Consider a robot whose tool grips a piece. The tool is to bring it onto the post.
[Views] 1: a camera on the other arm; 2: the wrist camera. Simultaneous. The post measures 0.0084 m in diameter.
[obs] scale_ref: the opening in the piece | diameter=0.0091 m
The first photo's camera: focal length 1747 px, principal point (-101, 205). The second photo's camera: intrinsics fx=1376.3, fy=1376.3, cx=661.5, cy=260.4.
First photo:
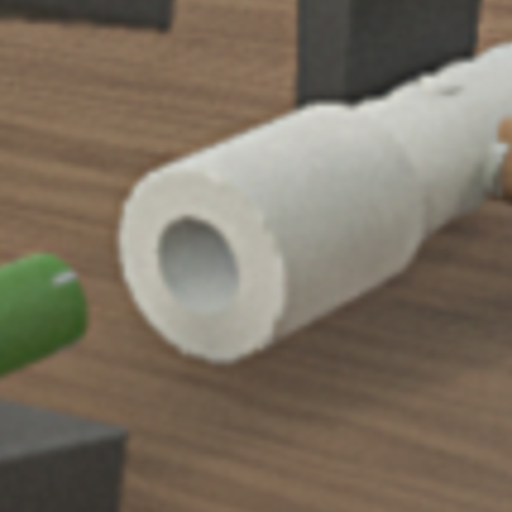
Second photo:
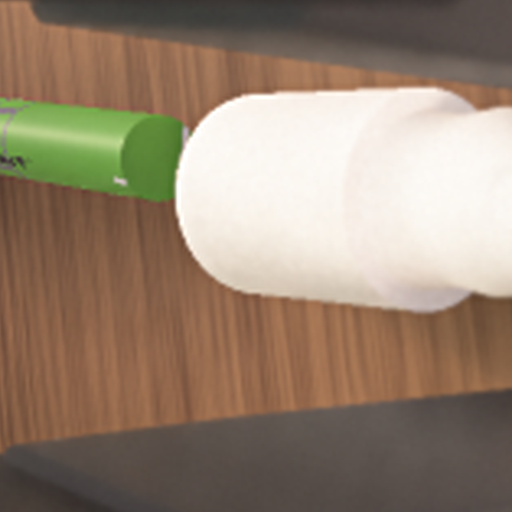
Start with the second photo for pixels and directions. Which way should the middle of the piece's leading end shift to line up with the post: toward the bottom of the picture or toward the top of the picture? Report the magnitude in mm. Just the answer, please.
up, 2.0 mm

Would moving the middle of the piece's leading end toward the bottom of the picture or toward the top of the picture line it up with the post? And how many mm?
up, 2.0 mm

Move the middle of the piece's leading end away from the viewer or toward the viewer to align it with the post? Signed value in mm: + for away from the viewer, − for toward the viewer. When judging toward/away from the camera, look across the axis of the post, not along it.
-1.1

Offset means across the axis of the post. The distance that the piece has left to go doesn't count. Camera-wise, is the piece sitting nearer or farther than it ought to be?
farther

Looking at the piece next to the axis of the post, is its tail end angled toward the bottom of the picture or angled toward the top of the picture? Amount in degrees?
up, 4.2°

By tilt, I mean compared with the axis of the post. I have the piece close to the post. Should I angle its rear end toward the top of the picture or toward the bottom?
Bottom
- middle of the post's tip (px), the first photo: (52, 300)
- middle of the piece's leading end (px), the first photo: (197, 265)
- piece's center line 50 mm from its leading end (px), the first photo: (487, 125)
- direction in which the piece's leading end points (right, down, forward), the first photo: [-0.73, 0.28, -0.63]
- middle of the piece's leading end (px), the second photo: (262, 194)
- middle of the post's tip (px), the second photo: (160, 158)
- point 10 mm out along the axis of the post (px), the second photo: (219, 166)
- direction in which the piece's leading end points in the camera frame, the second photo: [-0.79, -0.05, 0.62]
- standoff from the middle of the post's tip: 15.7 mm
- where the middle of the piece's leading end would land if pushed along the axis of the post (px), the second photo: (167, 179)
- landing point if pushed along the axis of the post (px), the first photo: (69, 318)

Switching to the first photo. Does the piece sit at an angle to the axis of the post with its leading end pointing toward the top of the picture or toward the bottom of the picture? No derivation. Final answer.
down
